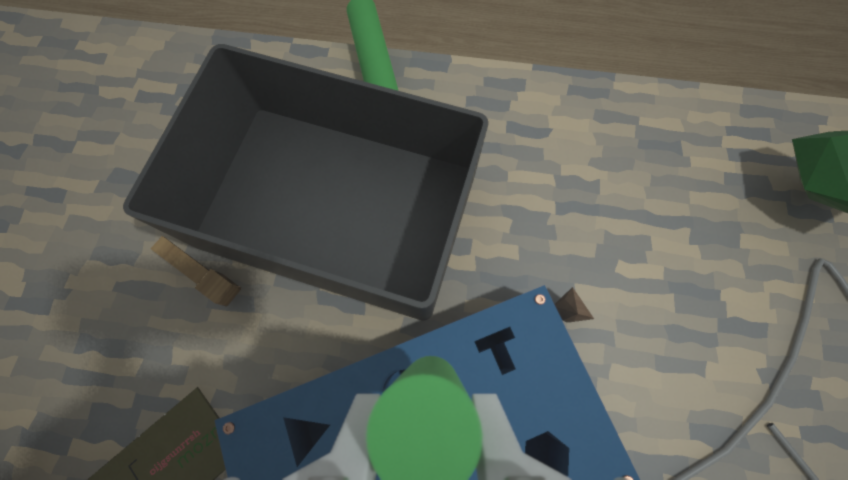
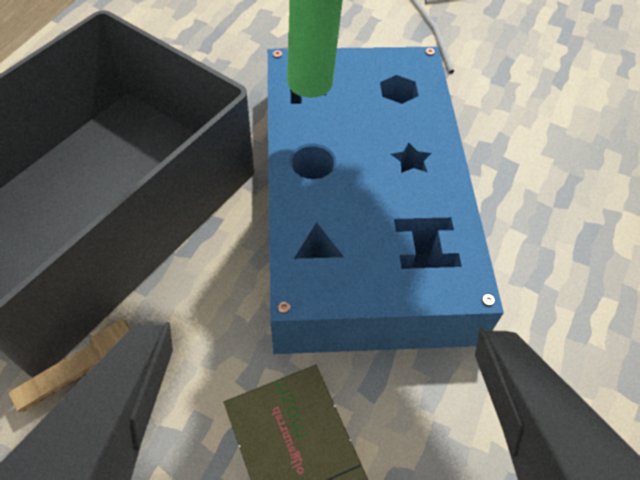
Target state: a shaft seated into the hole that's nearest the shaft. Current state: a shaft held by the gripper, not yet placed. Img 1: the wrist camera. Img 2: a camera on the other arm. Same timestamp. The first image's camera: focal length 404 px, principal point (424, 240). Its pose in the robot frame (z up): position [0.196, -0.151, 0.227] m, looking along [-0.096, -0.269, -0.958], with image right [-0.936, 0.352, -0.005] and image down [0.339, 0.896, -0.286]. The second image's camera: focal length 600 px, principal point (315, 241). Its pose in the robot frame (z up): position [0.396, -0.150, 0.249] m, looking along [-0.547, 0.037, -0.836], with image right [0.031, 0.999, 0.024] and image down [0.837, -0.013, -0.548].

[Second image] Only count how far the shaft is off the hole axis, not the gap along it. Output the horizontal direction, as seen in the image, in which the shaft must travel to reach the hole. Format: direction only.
right
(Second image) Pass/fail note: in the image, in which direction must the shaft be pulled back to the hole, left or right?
Right
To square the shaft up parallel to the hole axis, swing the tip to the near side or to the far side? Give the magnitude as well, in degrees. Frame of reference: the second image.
near side, 2°
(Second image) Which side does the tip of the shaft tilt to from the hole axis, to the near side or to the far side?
far side
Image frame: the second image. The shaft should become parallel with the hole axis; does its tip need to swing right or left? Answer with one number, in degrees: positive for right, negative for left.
2
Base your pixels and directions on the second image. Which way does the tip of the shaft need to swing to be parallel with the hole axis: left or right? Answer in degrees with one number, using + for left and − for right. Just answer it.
-2
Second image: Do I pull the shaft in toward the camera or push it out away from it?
Pull it in toward the camera, 12.7 mm.
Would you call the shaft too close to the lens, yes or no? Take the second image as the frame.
No
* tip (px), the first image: (430, 384)
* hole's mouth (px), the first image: (404, 393)
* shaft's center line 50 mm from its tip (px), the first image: (427, 406)
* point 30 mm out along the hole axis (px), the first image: (400, 399)
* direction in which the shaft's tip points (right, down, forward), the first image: [0.03, 0.24, 0.97]
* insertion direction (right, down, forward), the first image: [0.01, 0.29, 0.96]
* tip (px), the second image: (309, 80)
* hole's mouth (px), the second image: (312, 161)
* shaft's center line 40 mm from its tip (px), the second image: (315, 1)
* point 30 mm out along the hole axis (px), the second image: (314, 114)
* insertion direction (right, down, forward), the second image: [-0.02, 0.55, 0.84]
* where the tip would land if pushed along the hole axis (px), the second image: (308, 140)
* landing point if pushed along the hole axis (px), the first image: (430, 379)
